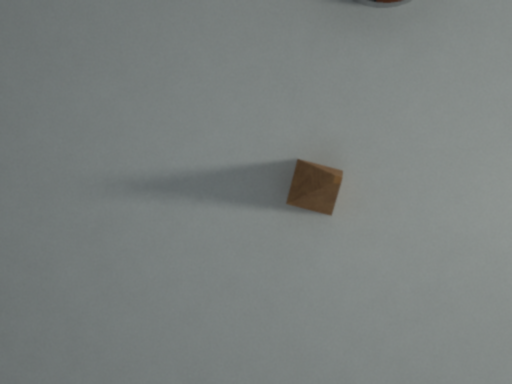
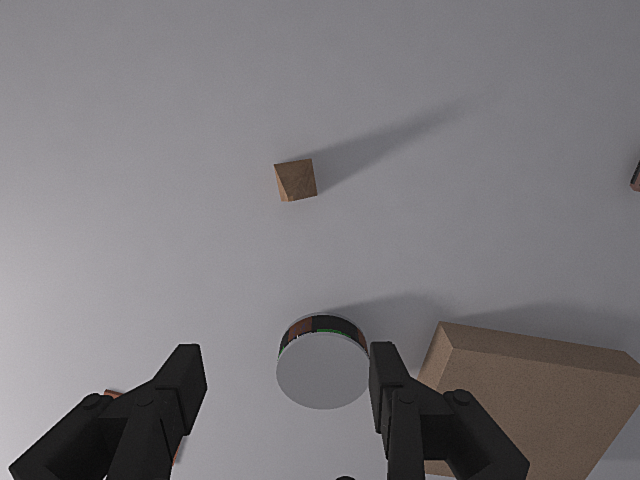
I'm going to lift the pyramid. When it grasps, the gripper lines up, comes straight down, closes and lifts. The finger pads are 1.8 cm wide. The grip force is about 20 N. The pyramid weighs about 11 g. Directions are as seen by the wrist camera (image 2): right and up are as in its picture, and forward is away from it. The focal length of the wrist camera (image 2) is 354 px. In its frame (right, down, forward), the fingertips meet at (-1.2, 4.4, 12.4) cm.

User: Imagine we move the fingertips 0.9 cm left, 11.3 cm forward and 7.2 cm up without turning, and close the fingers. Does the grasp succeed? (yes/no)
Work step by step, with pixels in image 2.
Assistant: Open fingertips: (245, 199) and (332, 197)
Their height above the table: 5.1 cm
Way in: clear.
The fingers overlap it by 0.3 cm from their tips.
Width at the pads: 0.5 cm
Once gripped, the pads press on it about 15° from head-on.
Weight: about 11 g
Center of mass: (294, 184), 0.0 cm horizontally from the middle of where it's gripped
The pads can hold that.
Answer: yes

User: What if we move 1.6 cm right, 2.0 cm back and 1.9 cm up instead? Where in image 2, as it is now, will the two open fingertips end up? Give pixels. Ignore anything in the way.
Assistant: (234, 325) and (432, 322)

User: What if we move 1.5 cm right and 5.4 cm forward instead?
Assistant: (269, 328) and (384, 326)

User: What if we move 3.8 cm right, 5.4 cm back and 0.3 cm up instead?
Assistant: (307, 448) and (602, 446)

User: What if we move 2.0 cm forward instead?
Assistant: (220, 349) and (362, 347)

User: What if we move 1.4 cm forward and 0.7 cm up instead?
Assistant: (215, 337) and (364, 335)

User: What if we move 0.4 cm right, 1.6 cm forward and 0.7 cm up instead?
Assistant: (227, 335) and (373, 333)
